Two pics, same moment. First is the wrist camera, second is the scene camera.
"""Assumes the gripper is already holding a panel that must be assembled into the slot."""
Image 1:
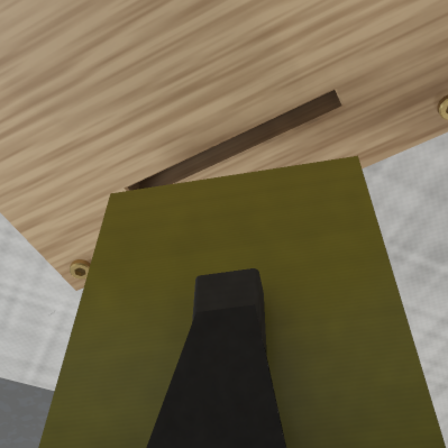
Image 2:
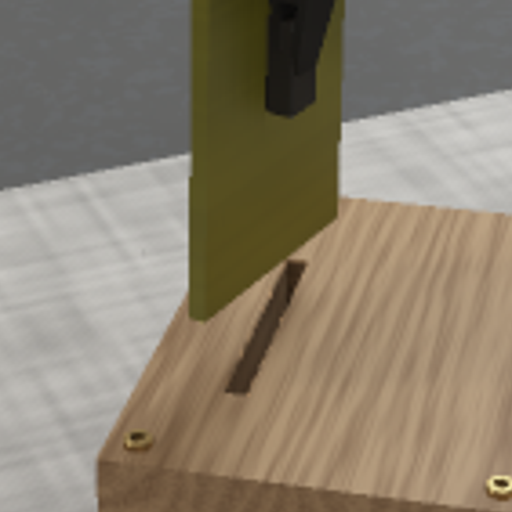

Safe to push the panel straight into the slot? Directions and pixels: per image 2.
No. Roll the panel 17° anticlockwise, as seen from its tail end. Then slide it straight in.
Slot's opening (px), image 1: (230, 149)
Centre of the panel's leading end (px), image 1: (233, 181)
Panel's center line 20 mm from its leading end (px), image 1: (232, 252)
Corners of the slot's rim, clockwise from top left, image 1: (126, 188), (335, 90), (342, 106), (137, 201)
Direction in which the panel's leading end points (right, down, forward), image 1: [0.00, -0.62, 0.78]
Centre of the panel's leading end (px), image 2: (266, 266)
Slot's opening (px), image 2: (267, 323)
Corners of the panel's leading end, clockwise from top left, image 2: (188, 318), (322, 214), (338, 218), (205, 324)
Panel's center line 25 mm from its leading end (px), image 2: (269, 137)
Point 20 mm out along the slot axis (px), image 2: (266, 223)
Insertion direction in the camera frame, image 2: [0.01, 0.94, 0.33]
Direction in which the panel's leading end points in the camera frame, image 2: [-0.02, 0.95, 0.31]
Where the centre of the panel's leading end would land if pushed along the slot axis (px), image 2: (267, 324)
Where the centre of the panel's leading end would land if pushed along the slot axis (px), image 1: (231, 148)
